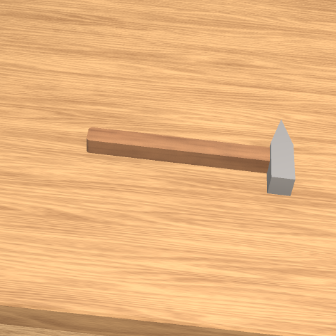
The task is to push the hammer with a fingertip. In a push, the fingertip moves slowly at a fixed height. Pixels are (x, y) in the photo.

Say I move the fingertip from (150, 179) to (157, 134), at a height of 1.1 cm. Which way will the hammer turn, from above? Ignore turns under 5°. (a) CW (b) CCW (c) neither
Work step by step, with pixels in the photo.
In the photo, it goes mostly up.
The center of mass is at (267, 160).
The push's line passes left of the center of mass.
Pushing up, left of the center of mass, turns it clockwise.
Answer: a
